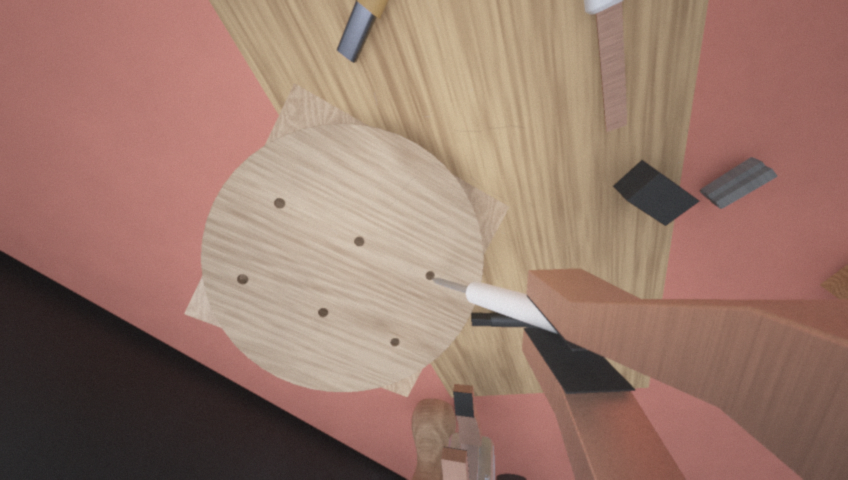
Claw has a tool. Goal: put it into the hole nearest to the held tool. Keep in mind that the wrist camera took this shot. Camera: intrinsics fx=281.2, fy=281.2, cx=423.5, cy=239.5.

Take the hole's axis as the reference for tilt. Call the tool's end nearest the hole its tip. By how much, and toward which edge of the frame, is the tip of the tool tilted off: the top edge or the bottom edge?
5° toward the bottom edge

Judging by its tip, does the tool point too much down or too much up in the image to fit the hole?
down

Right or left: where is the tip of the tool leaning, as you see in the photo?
left

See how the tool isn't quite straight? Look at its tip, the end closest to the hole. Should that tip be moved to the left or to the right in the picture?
Right

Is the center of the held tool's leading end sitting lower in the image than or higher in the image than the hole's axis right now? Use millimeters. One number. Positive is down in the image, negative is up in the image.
-0.9
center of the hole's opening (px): [430, 275]
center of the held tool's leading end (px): [432, 279]
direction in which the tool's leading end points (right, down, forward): [-0.49, -0.04, 0.87]
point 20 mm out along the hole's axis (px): [436, 284]
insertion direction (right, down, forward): [-0.15, -0.14, 0.98]
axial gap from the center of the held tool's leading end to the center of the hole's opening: 11.5 mm
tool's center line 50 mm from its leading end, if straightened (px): [452, 309]
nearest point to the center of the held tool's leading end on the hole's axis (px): [433, 280]
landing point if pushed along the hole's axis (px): [428, 274]
